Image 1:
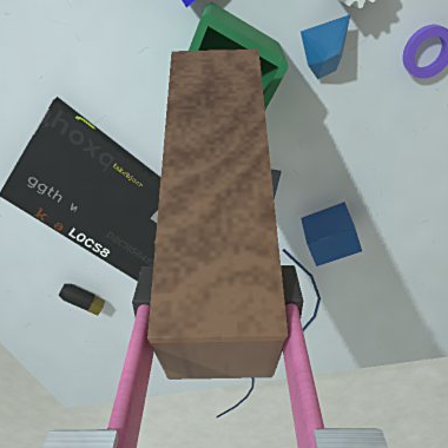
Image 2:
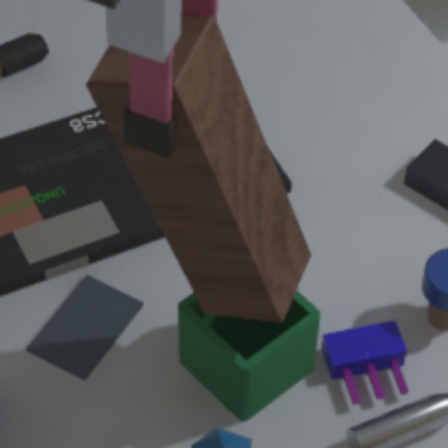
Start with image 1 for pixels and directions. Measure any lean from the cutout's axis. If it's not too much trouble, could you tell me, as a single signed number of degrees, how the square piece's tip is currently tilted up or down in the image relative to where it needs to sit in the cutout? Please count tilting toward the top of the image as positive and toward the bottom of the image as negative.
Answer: +19.4°

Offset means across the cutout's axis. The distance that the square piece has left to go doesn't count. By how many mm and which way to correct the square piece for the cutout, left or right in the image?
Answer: 4.8 mm right

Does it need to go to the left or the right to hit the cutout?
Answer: right

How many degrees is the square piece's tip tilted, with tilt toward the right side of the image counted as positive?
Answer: -2.3°

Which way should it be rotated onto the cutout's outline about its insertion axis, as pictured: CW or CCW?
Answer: CW

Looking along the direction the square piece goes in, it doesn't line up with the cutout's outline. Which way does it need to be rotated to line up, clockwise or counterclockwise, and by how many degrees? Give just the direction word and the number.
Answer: clockwise 26.9

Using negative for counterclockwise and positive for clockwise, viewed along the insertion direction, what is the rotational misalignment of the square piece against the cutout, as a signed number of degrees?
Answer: -26.9°

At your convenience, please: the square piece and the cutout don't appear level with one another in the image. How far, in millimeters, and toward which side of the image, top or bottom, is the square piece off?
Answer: Toward the top, 2.4 mm

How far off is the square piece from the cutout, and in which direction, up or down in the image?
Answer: 2.4 mm up
